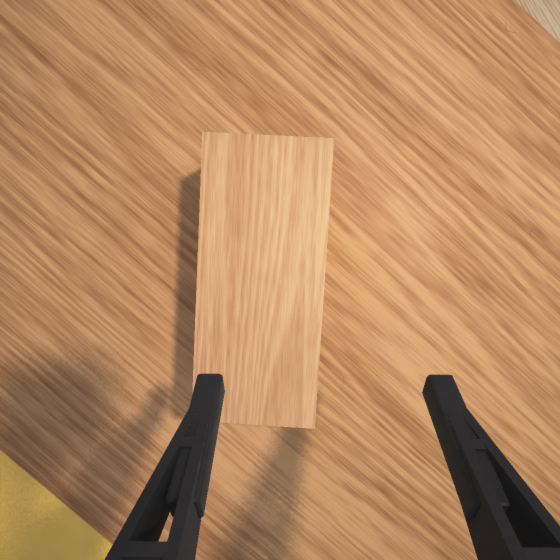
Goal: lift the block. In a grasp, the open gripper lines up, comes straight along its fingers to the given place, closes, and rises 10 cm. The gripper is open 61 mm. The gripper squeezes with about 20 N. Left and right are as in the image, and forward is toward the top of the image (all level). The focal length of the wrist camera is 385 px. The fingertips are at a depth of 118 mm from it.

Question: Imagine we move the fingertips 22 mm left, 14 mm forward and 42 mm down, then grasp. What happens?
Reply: It's held firmly, and lifts cleanly.
